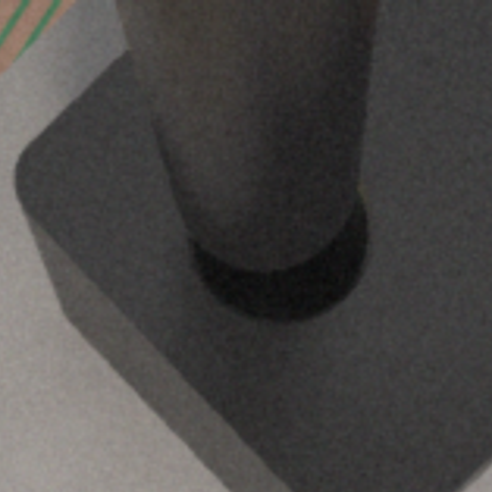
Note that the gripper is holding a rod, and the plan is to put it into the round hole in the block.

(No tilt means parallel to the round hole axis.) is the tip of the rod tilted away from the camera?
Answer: yes

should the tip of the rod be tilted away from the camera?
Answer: no

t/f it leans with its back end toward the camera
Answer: true

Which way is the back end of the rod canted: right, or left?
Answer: It's canted left.

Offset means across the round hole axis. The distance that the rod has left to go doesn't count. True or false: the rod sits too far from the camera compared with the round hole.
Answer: True

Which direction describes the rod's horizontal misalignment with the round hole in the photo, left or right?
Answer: Left

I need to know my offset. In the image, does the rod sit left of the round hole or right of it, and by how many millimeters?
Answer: Left of it, 3 mm
